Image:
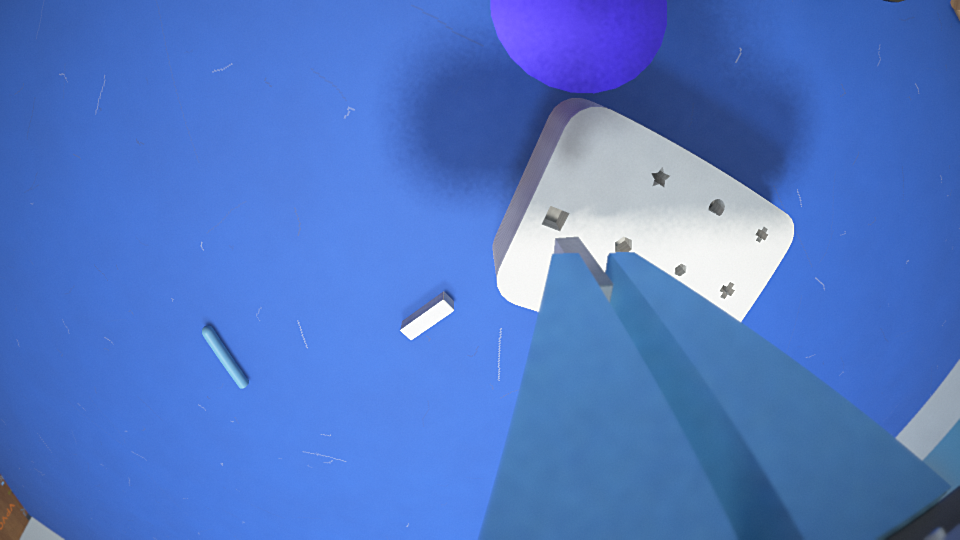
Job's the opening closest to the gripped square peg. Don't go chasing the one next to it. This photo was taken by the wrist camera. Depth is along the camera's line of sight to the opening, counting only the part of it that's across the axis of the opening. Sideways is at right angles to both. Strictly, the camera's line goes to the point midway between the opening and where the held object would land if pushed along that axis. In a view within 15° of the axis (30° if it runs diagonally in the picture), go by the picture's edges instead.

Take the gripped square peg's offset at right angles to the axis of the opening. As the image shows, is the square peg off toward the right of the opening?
No
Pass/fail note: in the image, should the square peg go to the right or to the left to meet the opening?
To the right
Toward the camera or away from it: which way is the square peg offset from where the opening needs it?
Toward
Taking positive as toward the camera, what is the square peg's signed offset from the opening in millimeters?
+1 mm
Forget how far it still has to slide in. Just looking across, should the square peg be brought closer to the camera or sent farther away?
farther away
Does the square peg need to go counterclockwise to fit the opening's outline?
No
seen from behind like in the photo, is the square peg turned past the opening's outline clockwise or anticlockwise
anticlockwise
